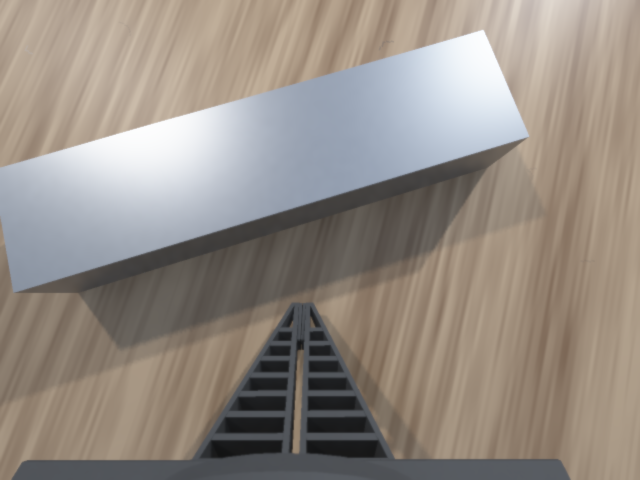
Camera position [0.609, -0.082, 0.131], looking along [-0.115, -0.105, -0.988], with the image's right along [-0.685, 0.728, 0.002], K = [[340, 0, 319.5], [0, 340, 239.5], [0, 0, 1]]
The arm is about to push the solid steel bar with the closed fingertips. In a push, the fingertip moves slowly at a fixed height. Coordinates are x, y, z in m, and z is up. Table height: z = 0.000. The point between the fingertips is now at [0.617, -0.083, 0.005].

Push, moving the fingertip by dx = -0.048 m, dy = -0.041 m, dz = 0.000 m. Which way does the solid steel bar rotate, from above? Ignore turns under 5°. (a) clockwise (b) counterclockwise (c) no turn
b

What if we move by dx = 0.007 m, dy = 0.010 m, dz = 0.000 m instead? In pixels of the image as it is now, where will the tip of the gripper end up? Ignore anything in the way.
[309, 342]

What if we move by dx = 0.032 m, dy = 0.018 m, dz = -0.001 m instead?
[277, 411]

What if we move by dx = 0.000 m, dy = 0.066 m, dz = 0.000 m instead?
[440, 440]

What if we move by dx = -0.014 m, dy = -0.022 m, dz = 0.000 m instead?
[287, 240]
